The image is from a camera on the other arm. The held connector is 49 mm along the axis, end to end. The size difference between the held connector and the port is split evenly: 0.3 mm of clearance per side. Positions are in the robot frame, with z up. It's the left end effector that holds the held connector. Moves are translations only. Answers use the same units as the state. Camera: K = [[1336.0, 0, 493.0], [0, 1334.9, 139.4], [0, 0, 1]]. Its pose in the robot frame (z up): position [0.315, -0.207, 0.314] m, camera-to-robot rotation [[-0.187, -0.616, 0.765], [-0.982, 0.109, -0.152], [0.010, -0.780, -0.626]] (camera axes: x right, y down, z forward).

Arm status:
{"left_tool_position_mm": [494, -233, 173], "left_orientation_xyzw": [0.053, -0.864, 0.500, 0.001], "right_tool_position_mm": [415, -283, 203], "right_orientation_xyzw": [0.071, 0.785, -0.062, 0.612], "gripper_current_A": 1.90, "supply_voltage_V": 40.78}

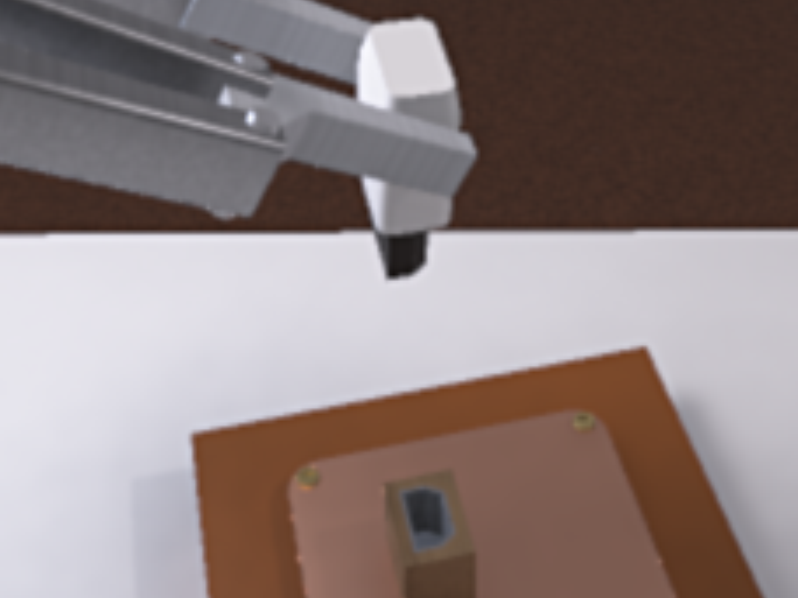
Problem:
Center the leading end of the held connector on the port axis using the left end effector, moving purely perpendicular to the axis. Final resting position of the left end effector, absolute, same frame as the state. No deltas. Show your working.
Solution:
Now at [494, -233, 173]
Move by [0, -4, 0]
x: 494 + 0 = 494
y: -233 - 4 = -237
z: 173 + 0 = 173
Answer: [494, -237, 173]

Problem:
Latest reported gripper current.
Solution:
1.90 A

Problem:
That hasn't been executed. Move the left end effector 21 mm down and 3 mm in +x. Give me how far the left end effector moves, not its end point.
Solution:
[3, 0, -21]
